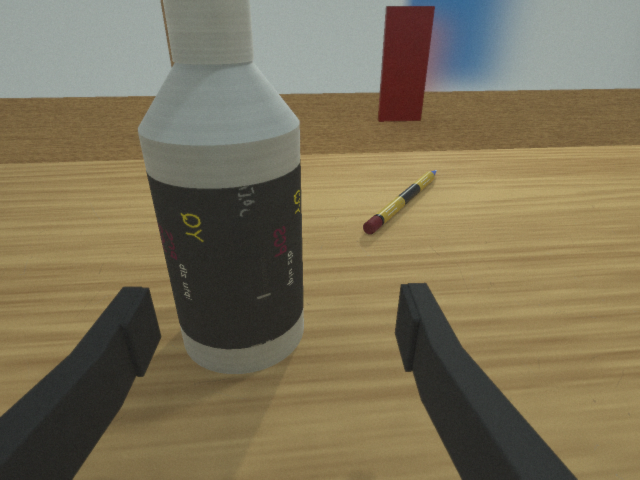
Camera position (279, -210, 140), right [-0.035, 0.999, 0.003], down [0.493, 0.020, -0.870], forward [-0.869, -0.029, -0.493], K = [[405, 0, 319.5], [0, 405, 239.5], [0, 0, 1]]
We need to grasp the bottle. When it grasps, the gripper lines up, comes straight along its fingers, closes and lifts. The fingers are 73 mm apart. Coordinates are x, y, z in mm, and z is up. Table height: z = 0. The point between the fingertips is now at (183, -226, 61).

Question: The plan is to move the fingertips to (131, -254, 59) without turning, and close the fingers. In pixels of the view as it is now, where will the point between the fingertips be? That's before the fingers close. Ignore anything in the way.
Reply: (225, 232)

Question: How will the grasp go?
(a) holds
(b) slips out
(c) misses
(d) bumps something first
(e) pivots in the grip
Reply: a
